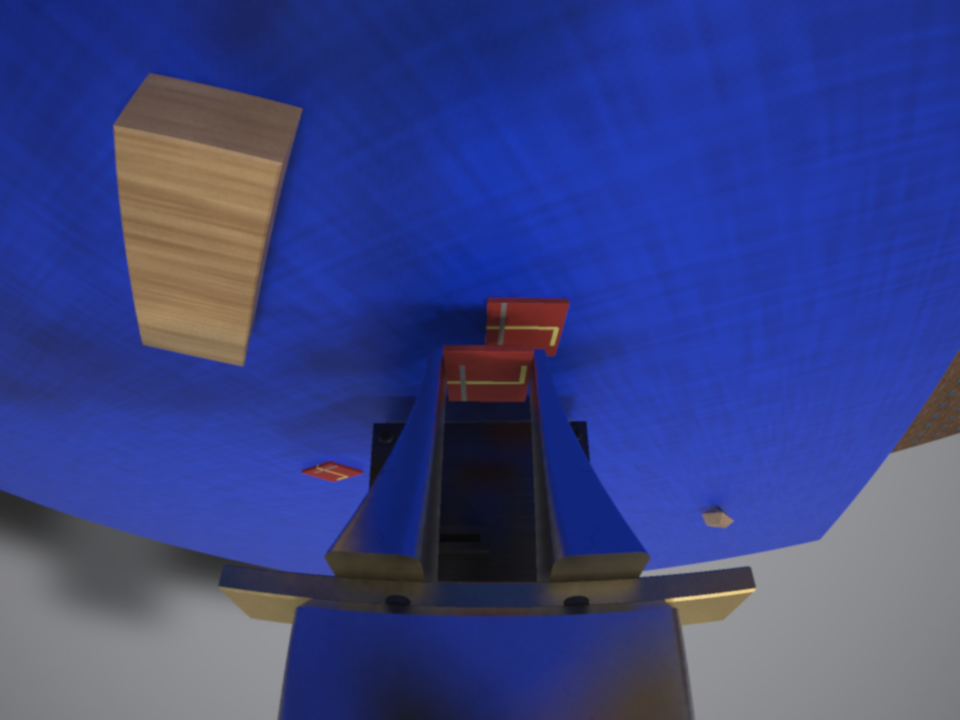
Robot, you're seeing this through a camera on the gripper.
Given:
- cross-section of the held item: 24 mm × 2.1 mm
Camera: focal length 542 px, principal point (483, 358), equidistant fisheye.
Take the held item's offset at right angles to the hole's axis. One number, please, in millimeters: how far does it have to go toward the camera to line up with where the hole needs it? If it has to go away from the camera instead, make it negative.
+37.4 mm
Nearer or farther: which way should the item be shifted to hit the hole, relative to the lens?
Nearer
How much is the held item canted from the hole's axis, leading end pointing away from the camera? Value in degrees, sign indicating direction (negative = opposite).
-0.1
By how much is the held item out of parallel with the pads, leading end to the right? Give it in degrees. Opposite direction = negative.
-0.8
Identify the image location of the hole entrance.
(443, 537)
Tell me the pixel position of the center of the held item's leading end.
(487, 398)
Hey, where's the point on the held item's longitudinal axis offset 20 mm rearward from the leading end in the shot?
(487, 369)
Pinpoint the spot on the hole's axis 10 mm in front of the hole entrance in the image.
(441, 532)
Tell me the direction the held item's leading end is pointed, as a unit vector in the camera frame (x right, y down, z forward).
[-0.01, 0.48, 0.88]
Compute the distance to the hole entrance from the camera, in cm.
18.7 cm
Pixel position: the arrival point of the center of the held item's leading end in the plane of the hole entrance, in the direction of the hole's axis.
(487, 428)
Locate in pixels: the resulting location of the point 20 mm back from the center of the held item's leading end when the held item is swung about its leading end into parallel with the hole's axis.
(486, 369)
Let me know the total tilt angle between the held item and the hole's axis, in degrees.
0.8
